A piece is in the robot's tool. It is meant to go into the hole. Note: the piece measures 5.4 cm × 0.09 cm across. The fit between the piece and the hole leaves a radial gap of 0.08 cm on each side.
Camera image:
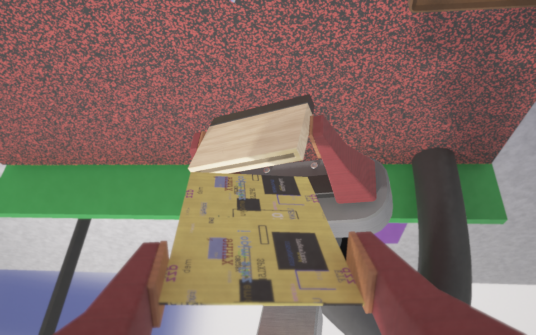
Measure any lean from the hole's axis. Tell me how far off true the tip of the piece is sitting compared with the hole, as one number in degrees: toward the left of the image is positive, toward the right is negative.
9°
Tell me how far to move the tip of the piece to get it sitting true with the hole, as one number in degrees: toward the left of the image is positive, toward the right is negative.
-9°
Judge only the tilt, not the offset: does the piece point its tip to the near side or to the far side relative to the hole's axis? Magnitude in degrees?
27° to the far side
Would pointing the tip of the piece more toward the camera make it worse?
No
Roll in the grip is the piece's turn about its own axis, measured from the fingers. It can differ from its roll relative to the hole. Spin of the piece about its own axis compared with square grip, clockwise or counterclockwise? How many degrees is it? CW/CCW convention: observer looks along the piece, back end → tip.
5° clockwise
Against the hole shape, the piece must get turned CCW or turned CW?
CCW
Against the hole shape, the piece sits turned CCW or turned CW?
CW
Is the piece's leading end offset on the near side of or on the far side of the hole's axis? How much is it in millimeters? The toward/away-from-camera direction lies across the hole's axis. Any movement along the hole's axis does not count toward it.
6.2 mm to the near side
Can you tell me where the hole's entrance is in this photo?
(242, 164)
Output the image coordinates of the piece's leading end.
(250, 175)
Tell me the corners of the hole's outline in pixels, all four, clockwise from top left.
(194, 171), (293, 153), (295, 157), (197, 175)
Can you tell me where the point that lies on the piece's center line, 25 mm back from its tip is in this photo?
(252, 199)
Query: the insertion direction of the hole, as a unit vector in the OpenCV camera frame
[0.20, -0.68, 0.71]
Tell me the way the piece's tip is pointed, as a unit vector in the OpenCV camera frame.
[-0.10, -0.36, 0.93]
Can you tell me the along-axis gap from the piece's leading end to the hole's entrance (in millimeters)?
10.2
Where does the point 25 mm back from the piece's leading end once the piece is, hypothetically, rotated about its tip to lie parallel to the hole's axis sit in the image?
(235, 217)
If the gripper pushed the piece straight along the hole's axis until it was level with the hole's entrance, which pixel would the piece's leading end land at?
(255, 160)
